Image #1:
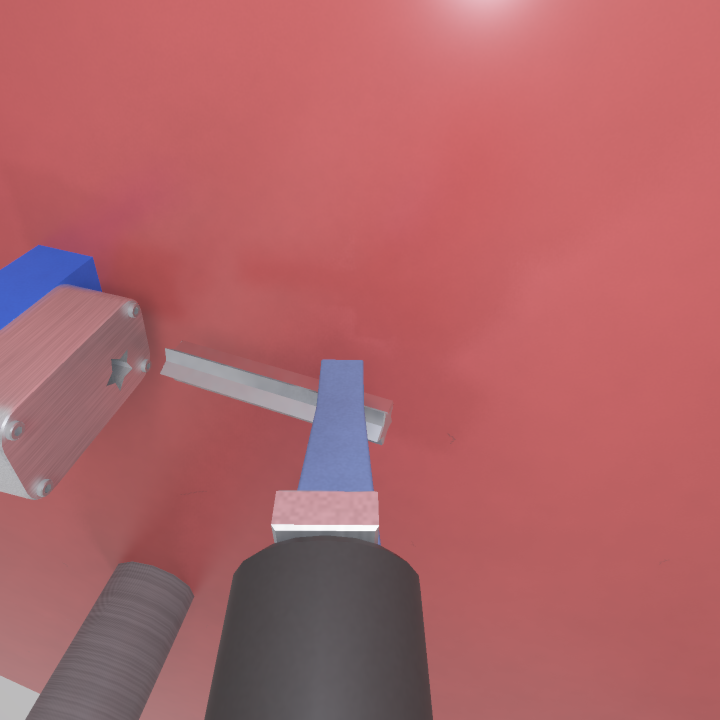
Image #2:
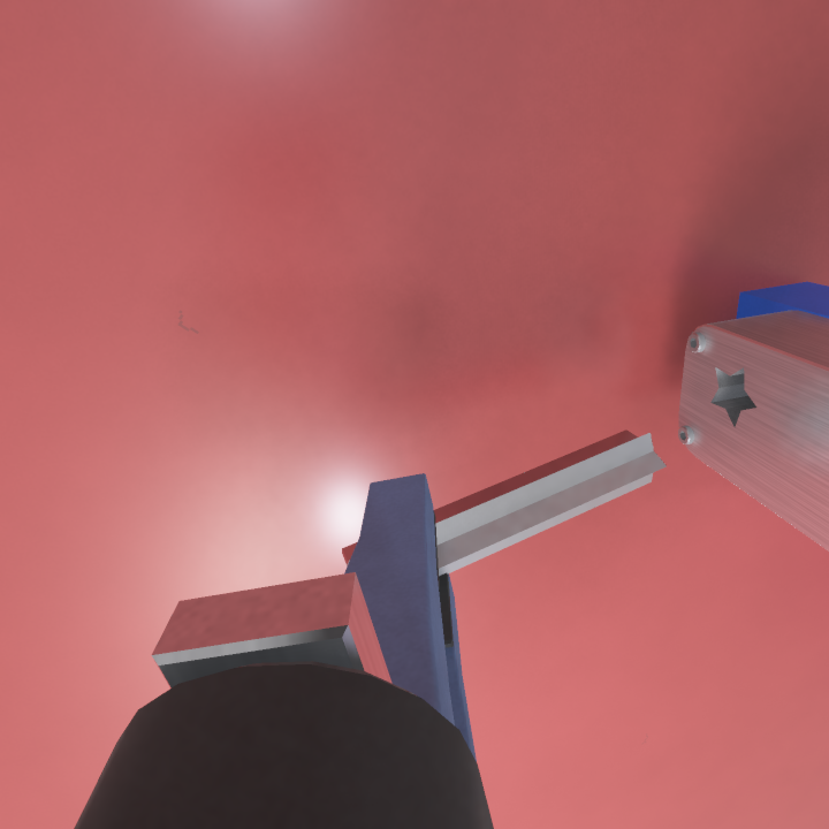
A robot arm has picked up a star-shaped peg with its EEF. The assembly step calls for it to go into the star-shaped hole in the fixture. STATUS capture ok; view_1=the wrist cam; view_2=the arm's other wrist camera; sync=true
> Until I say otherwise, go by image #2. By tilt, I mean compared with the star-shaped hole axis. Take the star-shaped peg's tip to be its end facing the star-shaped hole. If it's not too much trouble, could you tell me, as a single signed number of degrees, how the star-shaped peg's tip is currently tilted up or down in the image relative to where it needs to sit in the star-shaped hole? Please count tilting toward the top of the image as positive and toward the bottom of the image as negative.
+11°

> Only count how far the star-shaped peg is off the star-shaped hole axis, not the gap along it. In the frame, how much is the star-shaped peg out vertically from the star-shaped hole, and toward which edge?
10.3 mm, toward the bottom edge

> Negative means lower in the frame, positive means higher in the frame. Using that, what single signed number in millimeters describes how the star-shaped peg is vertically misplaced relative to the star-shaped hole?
-10.3 mm

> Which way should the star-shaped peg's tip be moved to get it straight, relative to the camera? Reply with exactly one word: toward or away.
toward

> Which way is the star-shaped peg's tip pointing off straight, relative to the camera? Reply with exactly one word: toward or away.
away

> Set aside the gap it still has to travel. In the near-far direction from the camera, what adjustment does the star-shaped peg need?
Move it nearer the camera.
